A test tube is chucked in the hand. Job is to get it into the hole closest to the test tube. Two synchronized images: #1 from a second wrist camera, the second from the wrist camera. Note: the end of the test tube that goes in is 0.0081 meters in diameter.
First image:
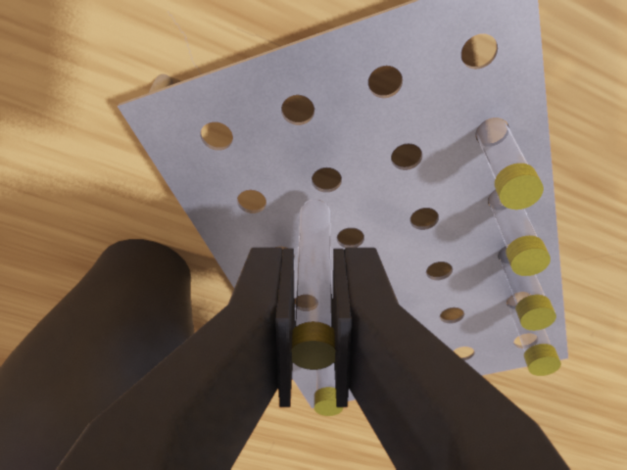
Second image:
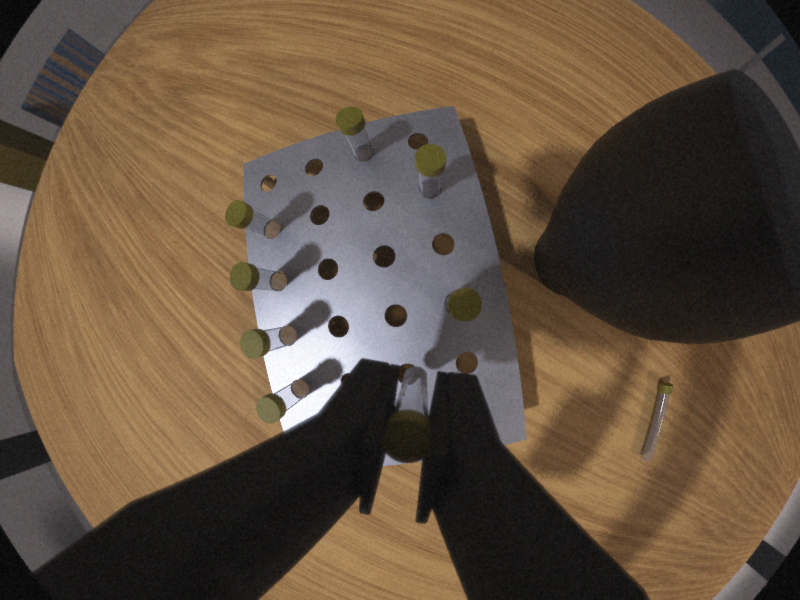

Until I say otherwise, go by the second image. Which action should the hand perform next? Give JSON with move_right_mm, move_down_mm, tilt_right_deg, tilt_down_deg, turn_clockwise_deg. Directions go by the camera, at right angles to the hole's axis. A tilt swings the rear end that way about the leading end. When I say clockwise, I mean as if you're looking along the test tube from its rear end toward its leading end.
{"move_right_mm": -3.6, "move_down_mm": 1.9, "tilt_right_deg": 0, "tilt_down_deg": 0, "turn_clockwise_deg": 0}
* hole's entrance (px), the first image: (326, 180)
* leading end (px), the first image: (315, 209)
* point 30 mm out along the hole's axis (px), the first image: (328, 251)
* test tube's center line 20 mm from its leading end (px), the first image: (314, 260)
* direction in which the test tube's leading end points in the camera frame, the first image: [0.01, -0.65, 0.76]
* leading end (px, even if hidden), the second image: (415, 376)
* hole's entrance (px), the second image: (407, 374)
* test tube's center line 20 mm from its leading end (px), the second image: (413, 395)
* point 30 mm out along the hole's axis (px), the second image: (400, 400)
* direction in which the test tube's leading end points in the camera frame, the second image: [0.07, 0.03, 1.00]
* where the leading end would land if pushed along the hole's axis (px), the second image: (416, 369)
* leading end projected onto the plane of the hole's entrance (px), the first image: (315, 187)
